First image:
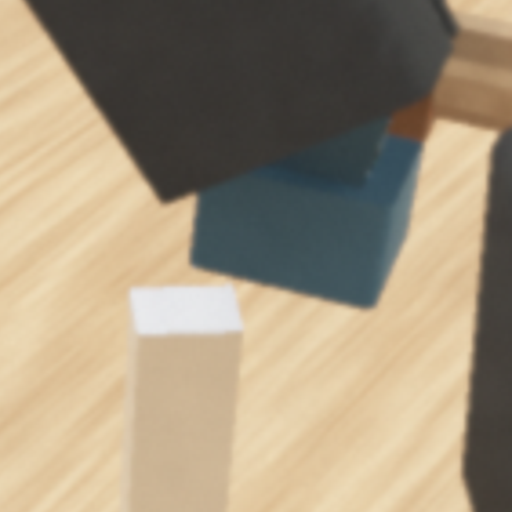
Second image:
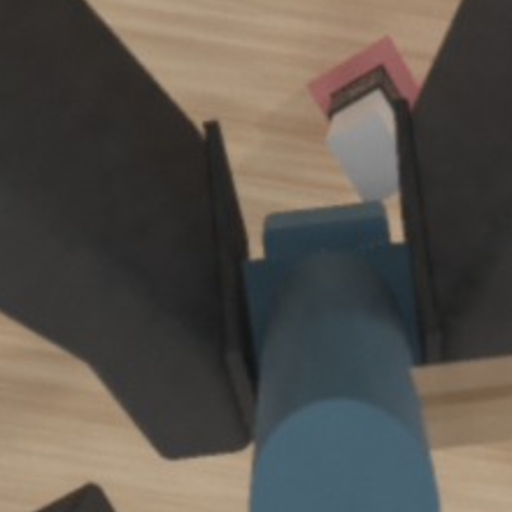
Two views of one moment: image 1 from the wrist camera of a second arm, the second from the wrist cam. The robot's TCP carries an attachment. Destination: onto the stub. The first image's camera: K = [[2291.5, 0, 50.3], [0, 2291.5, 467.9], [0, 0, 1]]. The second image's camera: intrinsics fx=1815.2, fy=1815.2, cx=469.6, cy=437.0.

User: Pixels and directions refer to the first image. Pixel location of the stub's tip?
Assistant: (185, 309)
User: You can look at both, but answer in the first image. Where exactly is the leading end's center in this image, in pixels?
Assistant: (299, 251)
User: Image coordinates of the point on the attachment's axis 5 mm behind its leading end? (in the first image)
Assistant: (309, 186)
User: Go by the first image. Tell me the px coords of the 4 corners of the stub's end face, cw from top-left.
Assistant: (129, 288), (232, 285), (243, 330), (137, 334)
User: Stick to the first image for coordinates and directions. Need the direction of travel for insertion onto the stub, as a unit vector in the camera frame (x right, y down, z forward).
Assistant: [-0.02, 0.77, 0.64]
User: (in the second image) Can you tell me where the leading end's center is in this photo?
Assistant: (332, 276)
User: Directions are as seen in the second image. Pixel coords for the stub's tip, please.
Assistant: (372, 160)
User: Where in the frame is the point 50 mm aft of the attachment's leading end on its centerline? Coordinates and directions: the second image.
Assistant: (341, 445)
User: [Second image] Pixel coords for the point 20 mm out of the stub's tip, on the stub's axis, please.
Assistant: (369, 189)
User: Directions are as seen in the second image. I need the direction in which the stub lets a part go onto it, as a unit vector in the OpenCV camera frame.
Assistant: [-0.04, -0.27, 0.96]
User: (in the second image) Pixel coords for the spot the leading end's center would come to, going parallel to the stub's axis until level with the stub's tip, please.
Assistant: (336, 257)
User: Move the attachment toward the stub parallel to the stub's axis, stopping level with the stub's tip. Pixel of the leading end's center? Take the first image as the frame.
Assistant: (286, 370)
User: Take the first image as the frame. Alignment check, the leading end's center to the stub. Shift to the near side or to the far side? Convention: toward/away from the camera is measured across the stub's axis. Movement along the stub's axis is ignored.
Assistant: far side
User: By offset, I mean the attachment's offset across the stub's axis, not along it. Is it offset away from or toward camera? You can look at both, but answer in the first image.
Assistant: Toward
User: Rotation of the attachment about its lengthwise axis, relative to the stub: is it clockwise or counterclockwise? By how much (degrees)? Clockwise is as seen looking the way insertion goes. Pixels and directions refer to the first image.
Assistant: clockwise, 24°
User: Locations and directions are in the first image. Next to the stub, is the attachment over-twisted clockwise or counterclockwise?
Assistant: clockwise
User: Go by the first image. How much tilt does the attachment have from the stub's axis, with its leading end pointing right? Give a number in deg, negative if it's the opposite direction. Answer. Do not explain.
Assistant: -2
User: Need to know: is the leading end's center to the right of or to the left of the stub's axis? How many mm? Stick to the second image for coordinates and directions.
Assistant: left, 3.5 mm
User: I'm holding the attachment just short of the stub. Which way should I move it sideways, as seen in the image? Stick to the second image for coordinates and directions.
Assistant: Right.
